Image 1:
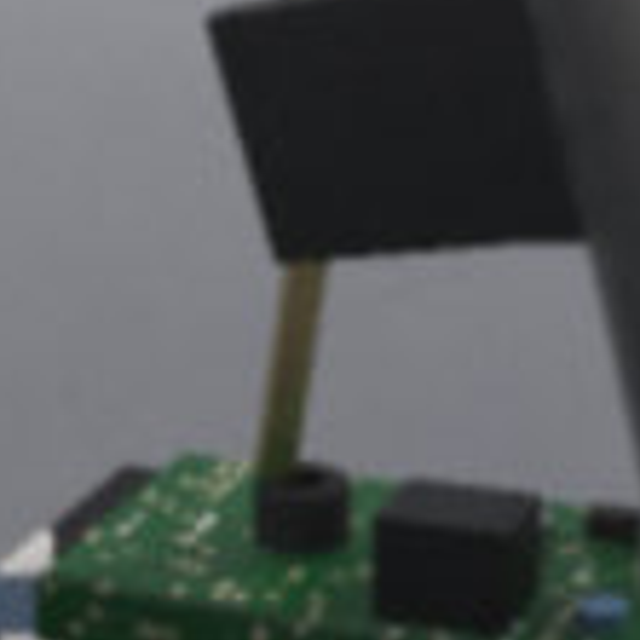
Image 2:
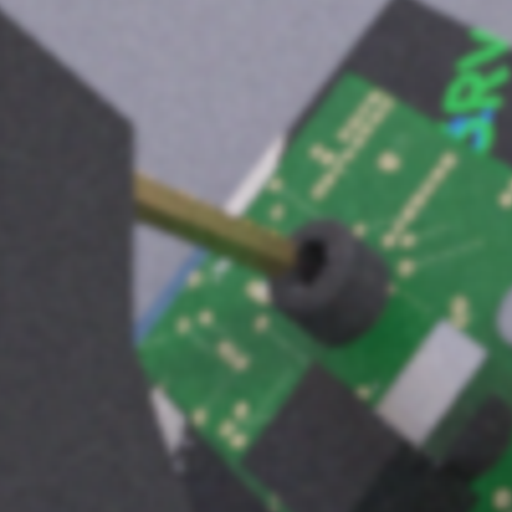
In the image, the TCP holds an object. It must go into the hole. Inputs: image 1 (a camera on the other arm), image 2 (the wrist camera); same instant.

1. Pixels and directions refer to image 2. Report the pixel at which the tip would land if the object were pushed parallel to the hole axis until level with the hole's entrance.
(283, 261)
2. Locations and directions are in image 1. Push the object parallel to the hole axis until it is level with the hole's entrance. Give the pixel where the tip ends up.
(274, 478)
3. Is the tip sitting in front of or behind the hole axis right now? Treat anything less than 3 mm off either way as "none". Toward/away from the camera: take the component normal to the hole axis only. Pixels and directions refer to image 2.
none
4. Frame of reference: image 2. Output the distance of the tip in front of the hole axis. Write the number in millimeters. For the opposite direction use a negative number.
-2.0
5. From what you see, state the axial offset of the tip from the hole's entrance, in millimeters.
0.5 mm
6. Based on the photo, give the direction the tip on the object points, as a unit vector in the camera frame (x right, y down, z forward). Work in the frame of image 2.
[0.61, 0.41, 0.67]
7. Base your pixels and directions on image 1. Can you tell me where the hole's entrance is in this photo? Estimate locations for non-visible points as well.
(302, 478)
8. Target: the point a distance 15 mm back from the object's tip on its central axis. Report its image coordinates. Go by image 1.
(298, 313)
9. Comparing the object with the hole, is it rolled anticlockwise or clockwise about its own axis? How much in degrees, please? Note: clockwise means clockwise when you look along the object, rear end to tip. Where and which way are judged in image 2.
Unclear from this view: somewhere between 44.0° clockwise and 10.0° clockwise. A closer look or another angle would help.
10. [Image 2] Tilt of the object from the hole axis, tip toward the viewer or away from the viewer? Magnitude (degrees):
away, 11.7°
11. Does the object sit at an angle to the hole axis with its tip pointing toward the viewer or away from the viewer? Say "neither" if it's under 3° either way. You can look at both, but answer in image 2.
away
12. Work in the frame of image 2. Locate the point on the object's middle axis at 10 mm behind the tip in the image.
(189, 219)
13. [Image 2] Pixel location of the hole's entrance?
(305, 262)
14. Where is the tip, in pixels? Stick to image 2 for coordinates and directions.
(279, 257)
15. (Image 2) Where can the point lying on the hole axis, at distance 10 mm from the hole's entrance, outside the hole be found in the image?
(216, 189)
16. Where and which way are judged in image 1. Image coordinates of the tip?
(274, 472)
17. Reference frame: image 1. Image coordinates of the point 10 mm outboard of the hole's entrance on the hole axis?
(303, 358)
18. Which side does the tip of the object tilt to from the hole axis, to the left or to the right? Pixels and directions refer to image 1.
left
